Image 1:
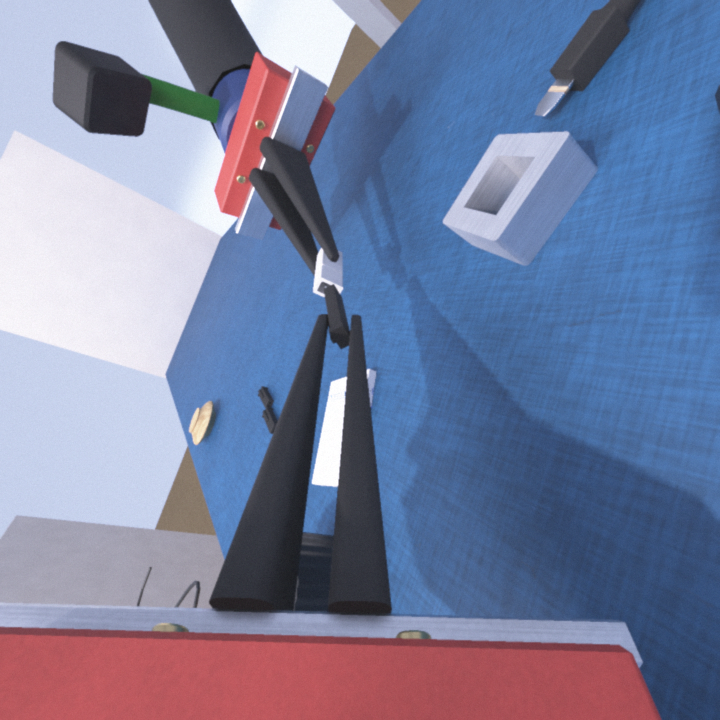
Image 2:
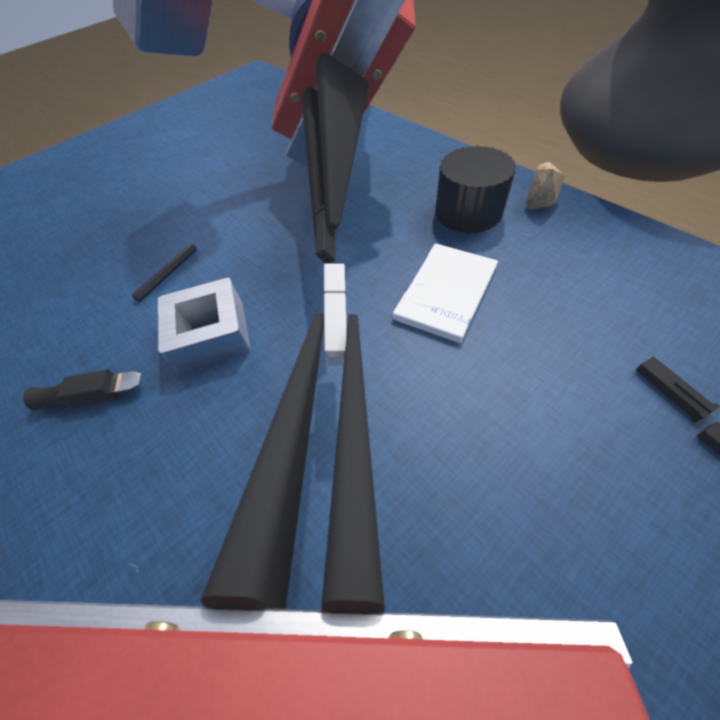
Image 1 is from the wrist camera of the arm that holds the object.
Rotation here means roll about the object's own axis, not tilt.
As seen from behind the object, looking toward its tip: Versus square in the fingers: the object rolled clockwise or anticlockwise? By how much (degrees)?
25° anticlockwise

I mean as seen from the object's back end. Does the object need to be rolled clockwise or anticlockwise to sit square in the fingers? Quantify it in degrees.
25° clockwise
